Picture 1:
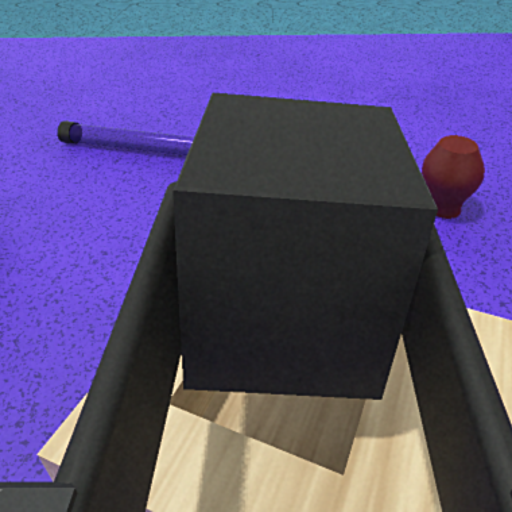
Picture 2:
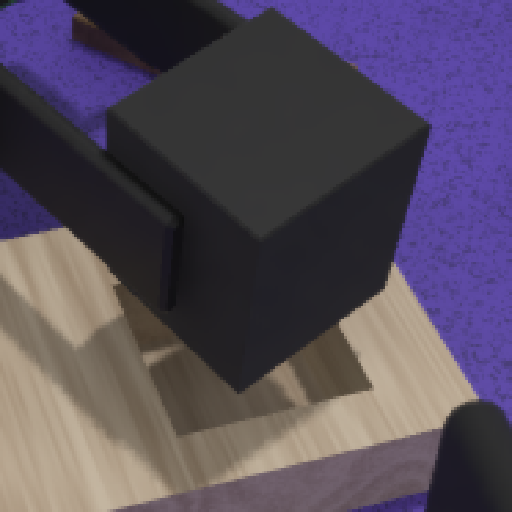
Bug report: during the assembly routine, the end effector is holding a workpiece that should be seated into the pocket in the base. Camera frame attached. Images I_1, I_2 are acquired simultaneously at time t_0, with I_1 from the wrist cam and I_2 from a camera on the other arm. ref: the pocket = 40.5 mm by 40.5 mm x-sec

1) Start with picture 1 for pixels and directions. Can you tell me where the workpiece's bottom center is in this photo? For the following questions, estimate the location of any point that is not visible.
(284, 320)

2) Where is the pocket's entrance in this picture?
(286, 359)

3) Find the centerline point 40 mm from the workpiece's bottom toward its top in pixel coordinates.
(302, 161)

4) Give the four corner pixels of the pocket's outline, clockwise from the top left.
(248, 280), (388, 321), (343, 475), (167, 403)

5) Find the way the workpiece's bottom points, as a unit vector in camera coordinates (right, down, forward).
[-0.09, 0.85, 0.52]

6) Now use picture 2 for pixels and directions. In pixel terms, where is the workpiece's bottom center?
(244, 280)

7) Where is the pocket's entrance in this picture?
(238, 335)

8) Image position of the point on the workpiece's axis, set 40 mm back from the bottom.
(264, 134)

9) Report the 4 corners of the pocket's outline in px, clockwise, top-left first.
(111, 285), (293, 244), (374, 388), (177, 436)

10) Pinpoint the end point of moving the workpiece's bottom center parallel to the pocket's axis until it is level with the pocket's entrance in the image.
(236, 331)

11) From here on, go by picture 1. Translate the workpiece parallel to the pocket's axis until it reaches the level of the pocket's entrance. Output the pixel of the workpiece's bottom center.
(285, 363)

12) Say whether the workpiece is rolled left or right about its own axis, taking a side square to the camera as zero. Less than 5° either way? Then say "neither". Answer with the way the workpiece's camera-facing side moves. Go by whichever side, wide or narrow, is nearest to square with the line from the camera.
neither

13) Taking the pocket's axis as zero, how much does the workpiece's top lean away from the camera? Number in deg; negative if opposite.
3

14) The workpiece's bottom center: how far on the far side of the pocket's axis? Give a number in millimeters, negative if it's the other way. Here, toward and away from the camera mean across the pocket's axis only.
-1

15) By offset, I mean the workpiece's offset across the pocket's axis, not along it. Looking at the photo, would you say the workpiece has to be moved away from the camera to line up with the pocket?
Yes

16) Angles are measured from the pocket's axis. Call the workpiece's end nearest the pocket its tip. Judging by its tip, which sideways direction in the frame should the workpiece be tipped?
Right

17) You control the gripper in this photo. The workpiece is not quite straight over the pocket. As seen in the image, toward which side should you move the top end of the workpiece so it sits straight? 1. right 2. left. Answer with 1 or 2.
2

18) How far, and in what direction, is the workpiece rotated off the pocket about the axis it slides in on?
22 degrees counterclockwise

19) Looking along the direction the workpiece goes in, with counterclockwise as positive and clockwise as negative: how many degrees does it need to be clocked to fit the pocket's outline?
-22°

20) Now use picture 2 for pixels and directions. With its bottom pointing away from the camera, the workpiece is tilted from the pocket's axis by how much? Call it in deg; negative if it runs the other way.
6
